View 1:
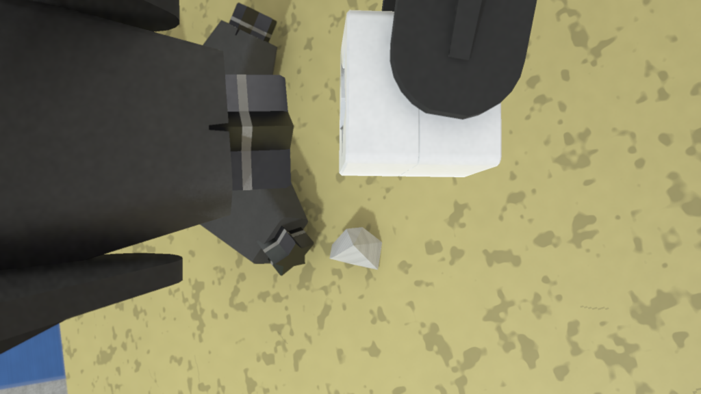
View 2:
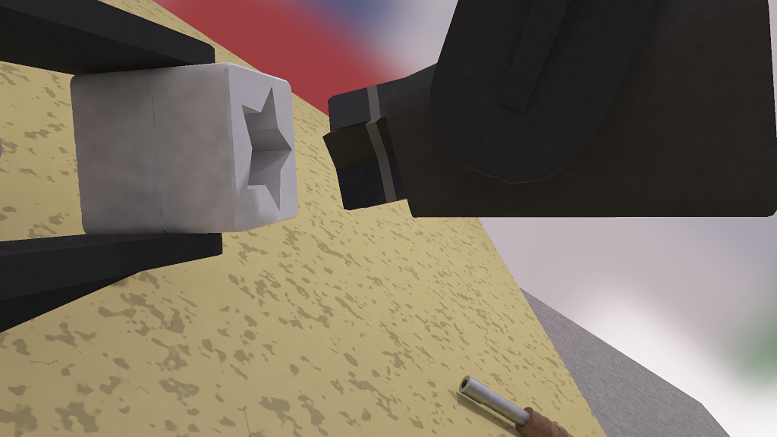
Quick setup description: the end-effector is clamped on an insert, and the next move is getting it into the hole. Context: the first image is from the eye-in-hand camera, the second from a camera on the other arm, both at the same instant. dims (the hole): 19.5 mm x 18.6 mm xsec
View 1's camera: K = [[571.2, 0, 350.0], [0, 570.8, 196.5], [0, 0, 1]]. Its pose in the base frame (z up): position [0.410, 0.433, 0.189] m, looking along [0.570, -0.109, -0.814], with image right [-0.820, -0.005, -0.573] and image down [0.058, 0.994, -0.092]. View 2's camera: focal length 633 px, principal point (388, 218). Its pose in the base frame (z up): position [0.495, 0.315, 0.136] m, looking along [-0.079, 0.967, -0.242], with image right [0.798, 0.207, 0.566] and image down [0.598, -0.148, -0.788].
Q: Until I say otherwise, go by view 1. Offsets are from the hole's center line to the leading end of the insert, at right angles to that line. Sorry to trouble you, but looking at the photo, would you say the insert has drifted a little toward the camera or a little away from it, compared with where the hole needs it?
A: away

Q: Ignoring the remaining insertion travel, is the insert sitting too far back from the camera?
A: Yes.

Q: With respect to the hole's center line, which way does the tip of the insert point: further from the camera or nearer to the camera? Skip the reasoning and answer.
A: further

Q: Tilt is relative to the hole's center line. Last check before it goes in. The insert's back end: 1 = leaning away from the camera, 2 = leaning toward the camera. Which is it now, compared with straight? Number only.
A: 2

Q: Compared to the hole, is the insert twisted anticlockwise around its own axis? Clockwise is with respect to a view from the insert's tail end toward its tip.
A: yes

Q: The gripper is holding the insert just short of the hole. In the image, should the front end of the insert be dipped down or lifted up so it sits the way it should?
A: down

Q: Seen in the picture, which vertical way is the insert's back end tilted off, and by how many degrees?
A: Down, 2°
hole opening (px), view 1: (342, 100)
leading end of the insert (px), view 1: (285, 133)
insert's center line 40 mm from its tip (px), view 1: (31, 139)
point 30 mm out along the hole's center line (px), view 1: (164, 96)
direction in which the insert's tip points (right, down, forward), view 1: [0.97, -0.05, 0.25]
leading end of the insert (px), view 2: (340, 160)
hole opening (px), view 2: (267, 148)
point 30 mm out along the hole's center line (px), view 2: (466, 138)
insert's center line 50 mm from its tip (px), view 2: (670, 81)
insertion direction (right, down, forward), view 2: [-0.98, 0.03, 0.21]
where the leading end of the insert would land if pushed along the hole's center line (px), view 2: (282, 162)
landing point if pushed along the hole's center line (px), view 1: (341, 134)

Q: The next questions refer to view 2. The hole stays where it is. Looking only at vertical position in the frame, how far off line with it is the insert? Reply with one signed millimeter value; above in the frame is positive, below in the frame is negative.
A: -2.3 mm

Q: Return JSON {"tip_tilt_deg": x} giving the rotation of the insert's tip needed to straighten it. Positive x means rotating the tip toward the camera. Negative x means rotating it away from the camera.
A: {"tip_tilt_deg": -5}

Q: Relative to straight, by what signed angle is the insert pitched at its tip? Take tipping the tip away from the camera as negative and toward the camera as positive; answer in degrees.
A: +5°
